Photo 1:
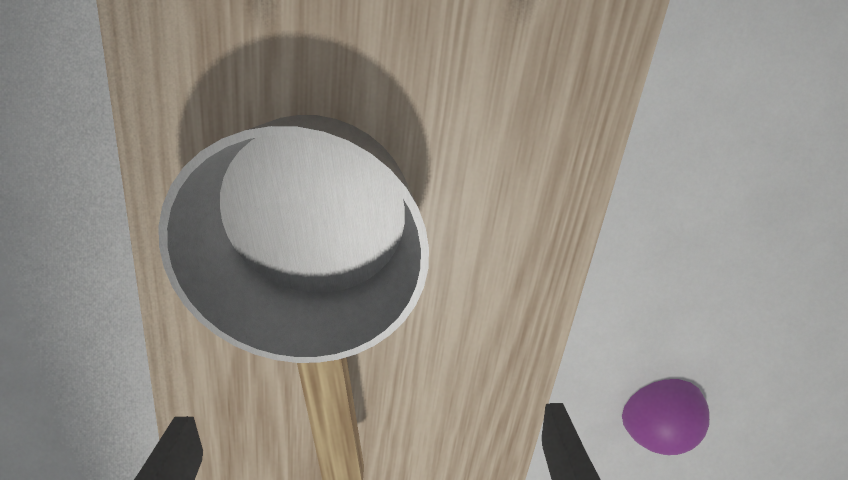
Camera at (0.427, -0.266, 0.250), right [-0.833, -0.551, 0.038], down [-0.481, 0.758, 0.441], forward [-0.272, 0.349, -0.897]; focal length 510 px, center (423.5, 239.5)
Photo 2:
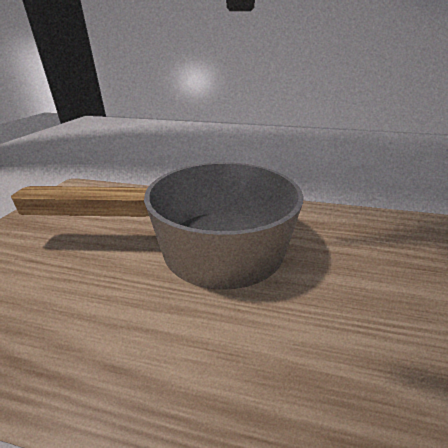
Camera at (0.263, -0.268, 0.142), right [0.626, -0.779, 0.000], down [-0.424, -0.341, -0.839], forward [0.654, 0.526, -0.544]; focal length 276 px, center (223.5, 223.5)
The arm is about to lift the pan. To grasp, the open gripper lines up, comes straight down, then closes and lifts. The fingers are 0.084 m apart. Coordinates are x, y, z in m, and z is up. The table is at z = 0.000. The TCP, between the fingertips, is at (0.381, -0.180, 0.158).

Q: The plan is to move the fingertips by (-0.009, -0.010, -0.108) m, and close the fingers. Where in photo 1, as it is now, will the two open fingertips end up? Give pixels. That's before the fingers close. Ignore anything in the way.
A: (316, 231) and (511, 226)

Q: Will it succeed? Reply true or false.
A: false

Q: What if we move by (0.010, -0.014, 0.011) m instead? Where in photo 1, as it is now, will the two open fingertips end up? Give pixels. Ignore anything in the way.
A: (158, 415) and (559, 401)

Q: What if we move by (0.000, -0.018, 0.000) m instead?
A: (229, 385) and (591, 373)

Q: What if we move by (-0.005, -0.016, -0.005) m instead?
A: (252, 384) and (596, 372)
